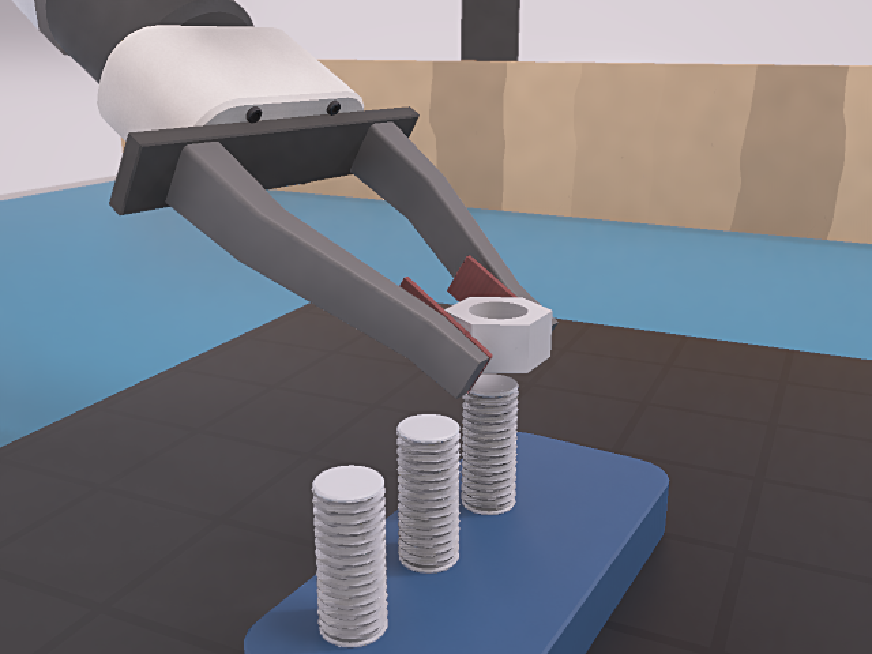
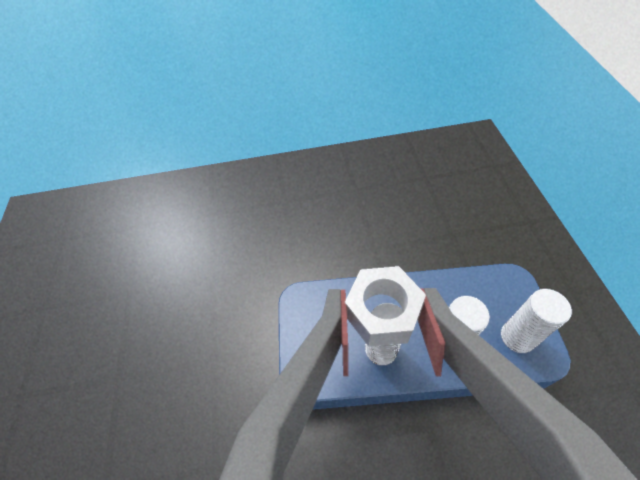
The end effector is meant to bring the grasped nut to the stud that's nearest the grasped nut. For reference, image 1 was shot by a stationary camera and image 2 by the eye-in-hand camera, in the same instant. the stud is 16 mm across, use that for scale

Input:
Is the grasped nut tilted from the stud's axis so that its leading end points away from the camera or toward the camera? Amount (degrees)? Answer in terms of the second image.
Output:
0°

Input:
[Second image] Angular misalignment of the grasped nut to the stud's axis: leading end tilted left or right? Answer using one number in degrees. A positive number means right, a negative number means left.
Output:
0

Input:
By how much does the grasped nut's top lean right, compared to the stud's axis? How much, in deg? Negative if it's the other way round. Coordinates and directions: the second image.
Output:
0

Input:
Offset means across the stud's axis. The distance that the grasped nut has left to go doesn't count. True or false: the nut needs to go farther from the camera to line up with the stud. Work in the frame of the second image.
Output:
True

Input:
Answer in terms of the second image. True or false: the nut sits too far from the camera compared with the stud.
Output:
False

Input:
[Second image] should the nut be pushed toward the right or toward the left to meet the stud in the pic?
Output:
toward the right
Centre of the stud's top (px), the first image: [490, 383]
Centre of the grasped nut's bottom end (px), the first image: [497, 357]
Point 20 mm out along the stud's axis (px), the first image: [492, 314]
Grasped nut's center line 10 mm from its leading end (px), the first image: [497, 322]
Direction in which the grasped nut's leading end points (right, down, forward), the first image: [0.00, 0.95, 0.31]
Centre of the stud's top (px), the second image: [388, 319]
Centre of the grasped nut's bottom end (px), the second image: [382, 313]
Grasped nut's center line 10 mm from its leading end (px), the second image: [384, 302]
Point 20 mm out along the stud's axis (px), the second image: [394, 298]
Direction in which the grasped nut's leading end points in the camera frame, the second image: [0.06, 0.57, 0.82]
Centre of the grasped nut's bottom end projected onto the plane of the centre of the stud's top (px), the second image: [380, 320]
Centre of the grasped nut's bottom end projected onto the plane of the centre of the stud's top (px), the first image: [496, 379]
